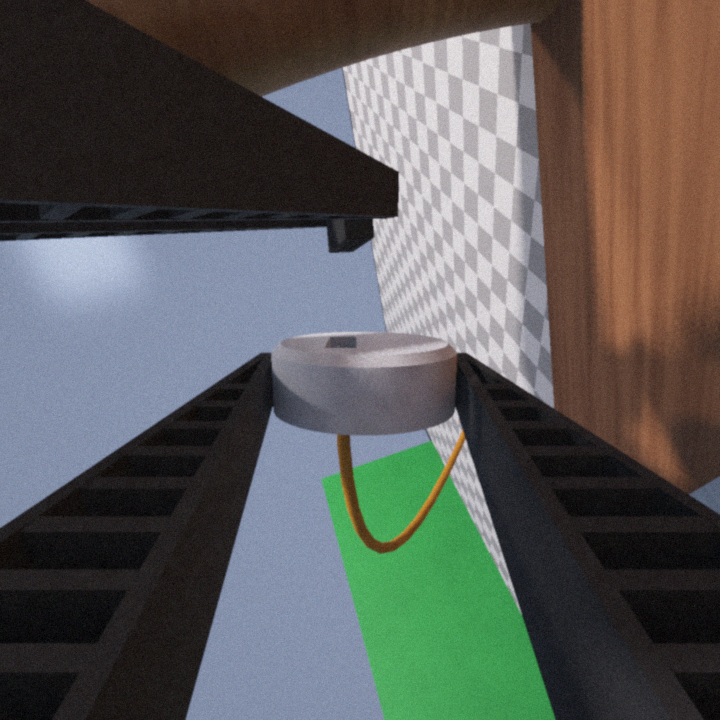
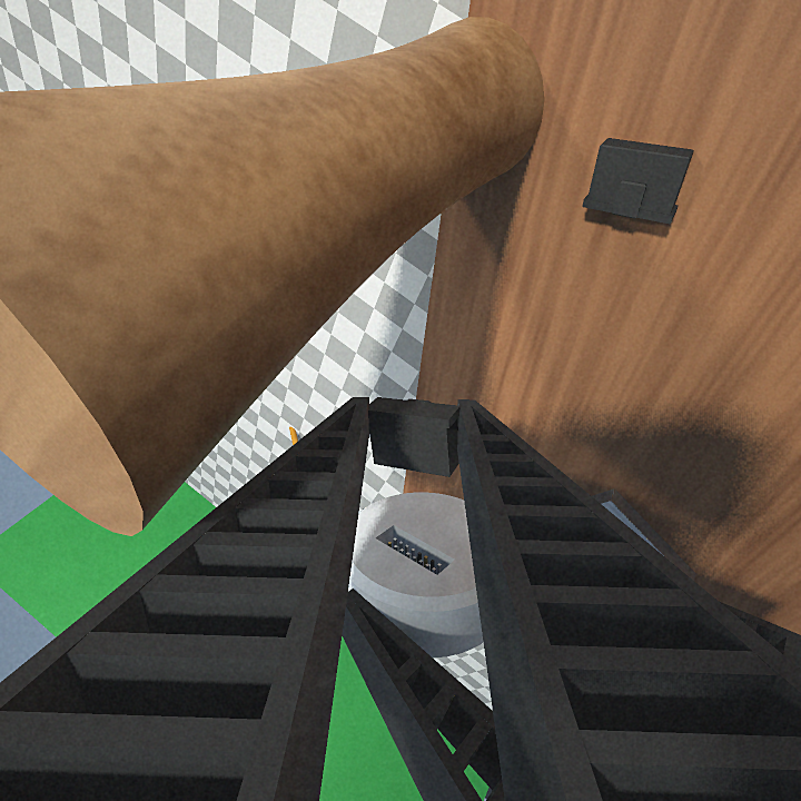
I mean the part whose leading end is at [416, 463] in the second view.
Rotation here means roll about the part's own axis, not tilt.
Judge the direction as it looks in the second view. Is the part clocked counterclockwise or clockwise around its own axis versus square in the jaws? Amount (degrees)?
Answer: 24.9° clockwise
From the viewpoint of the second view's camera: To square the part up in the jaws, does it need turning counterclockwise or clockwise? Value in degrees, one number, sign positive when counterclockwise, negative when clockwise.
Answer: +24.9
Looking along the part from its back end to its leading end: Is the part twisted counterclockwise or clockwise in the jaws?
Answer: Clockwise
